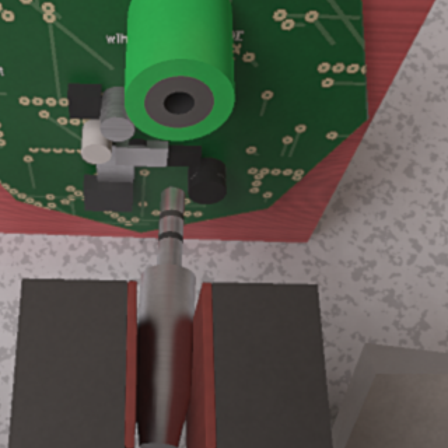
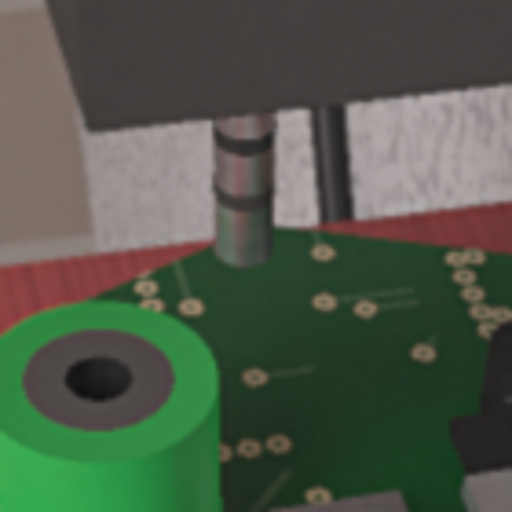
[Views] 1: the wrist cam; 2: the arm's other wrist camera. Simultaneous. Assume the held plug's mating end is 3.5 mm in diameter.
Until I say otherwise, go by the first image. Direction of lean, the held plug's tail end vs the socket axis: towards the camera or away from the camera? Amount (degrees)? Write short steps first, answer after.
Tip at [173, 191]
30 mm back along its center line: [162, 388]
If it were straight, that would be at [171, 388]
The difference has a component of 0.3 px towards the camera
At about 2.43 px/mm, that's 0.3 / 2.43 = 0.1 mm
Its tail end leans asin(0.1 / 30) = 0° that way
Answer: 0 deg

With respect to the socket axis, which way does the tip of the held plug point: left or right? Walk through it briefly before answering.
Tip at [173, 191]
30 mm back along its center line: [162, 388]
If it were straight, that would be at [171, 388]
The difference has a component of 9.6 px left
At about 7.77 px/mm, that's 9.6 / 7.77 = 1.2 mm
Its tail end leans asin(1.2 / 30) = 2° that way, so its tip points right
Answer: right

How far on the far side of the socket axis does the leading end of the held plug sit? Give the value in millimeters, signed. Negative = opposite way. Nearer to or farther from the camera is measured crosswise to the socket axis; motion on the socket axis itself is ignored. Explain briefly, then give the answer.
The first image: tip at [173, 191], socket at [179, 103]
The second image: tip at [243, 254], socket at [98, 379]
Let g be the gap along the axis, d the offset away from the first image's camera, and s the offset to the right in the first image
s ≈ -0.7 mm
In the first image it looks 11.8 mm out along the axis: 0.73 g + 0.68 d = 11.8
In the second image it looks 9.1 mm across the axis (right is positive): 0.98 d - 0.2 s = 9.1
Solving: g = 7.6 mm, d = 9.1 mm
Answer: +9.1
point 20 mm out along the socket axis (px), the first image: [178, 231]
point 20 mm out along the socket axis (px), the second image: [69, 66]
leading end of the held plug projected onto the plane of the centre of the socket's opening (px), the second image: [243, 358]
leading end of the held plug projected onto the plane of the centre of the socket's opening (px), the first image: [173, 149]
